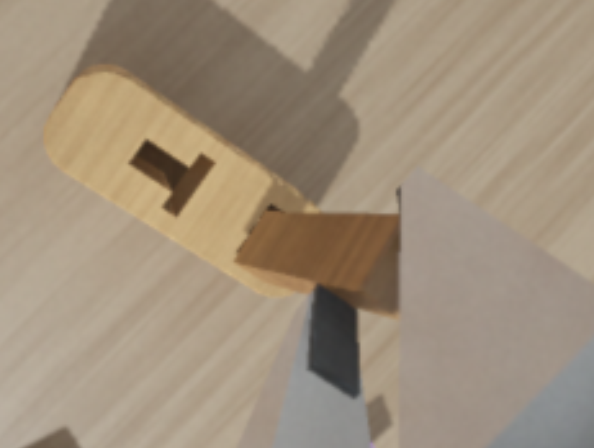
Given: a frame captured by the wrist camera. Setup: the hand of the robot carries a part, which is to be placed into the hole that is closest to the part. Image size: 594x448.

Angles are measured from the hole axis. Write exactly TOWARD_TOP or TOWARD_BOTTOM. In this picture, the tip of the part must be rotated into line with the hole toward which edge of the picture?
TOWARD_TOP
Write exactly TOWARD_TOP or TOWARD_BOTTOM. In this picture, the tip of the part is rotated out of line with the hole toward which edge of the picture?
TOWARD_BOTTOM
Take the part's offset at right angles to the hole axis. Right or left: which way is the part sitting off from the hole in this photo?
left
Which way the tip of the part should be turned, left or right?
It should be turned to the right.
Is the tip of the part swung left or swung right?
It's swung left.
